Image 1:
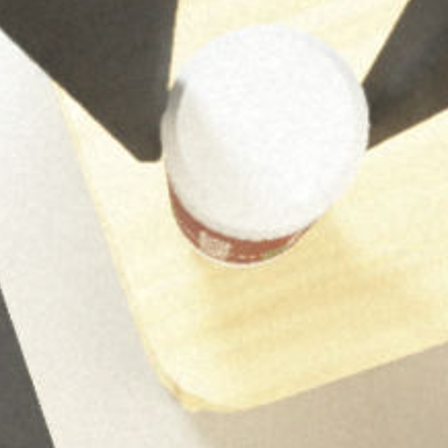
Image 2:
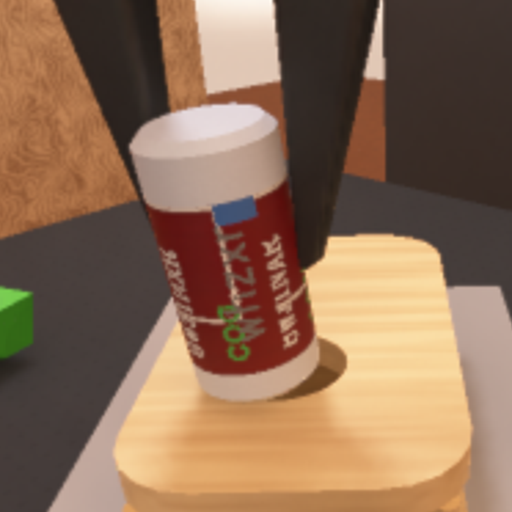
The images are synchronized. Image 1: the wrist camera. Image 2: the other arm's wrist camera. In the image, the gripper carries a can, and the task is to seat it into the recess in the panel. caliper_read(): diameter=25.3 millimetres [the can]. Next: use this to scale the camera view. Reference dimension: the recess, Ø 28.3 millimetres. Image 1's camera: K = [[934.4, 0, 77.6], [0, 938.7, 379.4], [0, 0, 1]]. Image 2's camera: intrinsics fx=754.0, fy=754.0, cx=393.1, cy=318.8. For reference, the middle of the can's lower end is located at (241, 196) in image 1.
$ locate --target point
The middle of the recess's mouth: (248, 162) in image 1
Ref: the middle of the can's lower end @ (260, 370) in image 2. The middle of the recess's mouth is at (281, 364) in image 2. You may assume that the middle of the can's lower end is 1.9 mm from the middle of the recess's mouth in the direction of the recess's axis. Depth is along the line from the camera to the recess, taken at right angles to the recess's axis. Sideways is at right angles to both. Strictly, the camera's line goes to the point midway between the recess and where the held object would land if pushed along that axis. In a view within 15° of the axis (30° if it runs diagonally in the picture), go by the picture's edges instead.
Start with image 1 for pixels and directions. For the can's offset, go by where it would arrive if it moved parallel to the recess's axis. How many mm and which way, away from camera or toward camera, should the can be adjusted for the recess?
6.6 mm away from the camera.
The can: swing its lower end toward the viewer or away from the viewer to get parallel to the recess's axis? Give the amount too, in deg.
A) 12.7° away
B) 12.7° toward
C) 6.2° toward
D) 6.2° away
C
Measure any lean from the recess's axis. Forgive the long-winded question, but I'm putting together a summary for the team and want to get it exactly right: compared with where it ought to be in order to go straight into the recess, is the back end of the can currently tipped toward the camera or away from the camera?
Toward
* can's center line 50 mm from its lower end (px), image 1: (263, 128)
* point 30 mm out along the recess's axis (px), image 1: (273, 102)
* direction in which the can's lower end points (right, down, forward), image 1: [0.12, -0.03, 0.99]
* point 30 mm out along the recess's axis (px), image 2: (268, 232)
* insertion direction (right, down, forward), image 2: [0.01, 0.89, 0.45]
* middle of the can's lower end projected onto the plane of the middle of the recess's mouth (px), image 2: (261, 378)
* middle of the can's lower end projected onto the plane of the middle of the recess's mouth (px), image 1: (240, 199)
